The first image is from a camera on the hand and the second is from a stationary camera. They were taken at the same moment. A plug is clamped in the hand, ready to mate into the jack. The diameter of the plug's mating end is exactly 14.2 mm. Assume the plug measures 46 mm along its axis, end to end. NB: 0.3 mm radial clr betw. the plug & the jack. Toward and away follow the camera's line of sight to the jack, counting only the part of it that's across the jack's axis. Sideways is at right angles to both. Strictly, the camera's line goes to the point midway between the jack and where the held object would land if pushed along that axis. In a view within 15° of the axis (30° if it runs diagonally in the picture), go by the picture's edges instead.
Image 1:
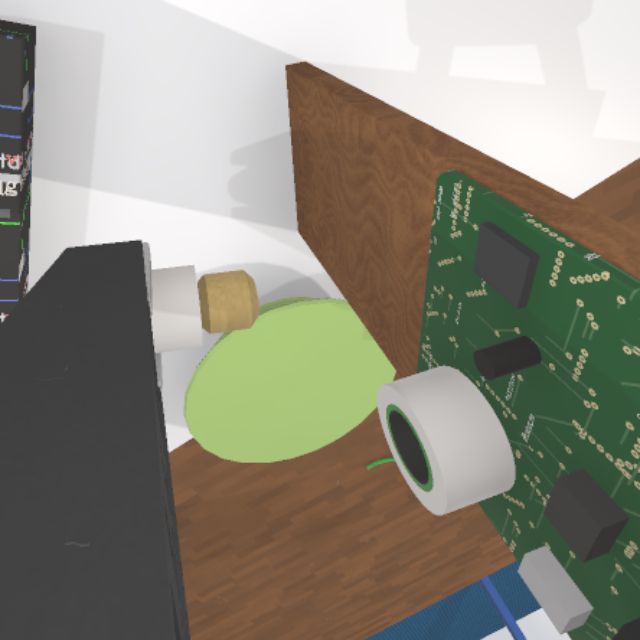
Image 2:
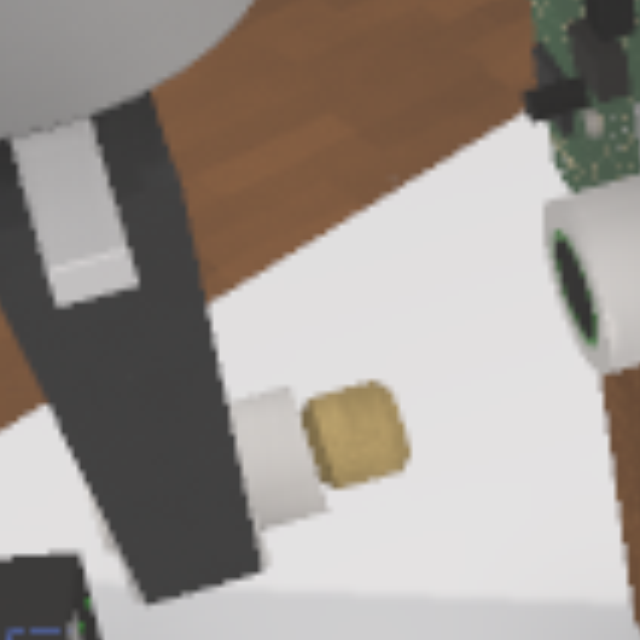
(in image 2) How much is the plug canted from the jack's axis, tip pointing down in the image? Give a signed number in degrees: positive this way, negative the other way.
1
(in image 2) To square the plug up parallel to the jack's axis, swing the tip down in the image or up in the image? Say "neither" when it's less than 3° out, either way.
neither
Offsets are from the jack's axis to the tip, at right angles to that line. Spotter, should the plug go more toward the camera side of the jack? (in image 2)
Yes
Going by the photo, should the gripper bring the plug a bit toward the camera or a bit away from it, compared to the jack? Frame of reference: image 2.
A bit toward the camera, 38 mm.
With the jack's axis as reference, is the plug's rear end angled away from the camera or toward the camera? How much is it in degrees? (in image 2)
away, 8°
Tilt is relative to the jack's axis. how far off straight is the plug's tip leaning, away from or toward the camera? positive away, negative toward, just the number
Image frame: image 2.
-8°
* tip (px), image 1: [254, 297]
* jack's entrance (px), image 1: [407, 446]
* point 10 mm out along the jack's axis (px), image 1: [365, 460]
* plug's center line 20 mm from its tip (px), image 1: [173, 308]
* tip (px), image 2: [401, 422]
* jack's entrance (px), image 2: [575, 288]
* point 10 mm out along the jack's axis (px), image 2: [508, 308]
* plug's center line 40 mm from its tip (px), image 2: [135, 498]
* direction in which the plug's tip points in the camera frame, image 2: [0.93, -0.29, 0.20]
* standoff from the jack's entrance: 23 mm
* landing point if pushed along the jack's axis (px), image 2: [545, 377]
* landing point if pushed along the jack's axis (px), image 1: [339, 273]
